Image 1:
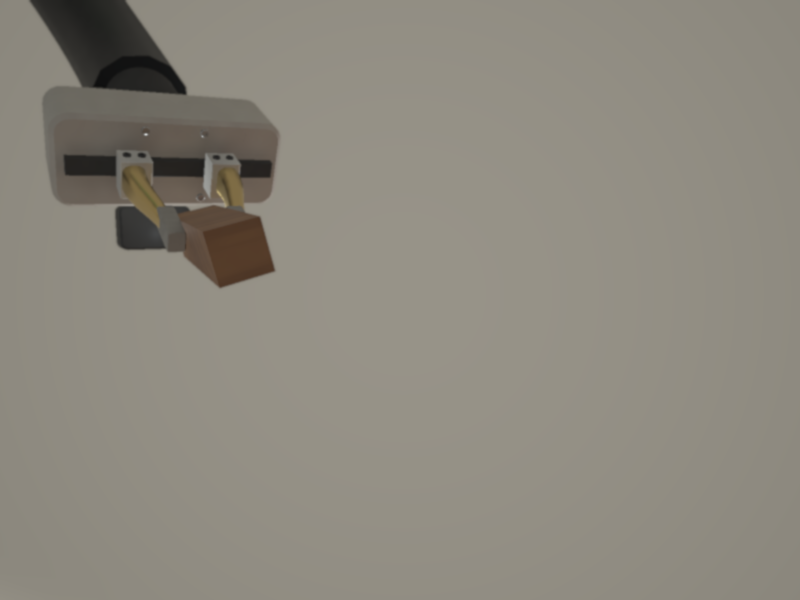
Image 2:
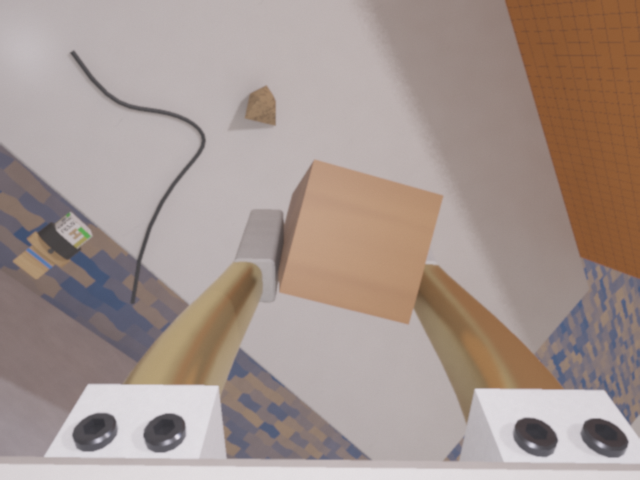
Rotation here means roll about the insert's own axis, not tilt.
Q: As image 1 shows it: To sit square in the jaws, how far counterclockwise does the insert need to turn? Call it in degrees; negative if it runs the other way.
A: -14
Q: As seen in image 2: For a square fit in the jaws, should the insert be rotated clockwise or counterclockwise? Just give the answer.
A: counterclockwise
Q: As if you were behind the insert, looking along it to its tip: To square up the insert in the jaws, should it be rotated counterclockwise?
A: yes
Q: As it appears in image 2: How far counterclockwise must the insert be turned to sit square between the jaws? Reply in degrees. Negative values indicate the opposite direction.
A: 14
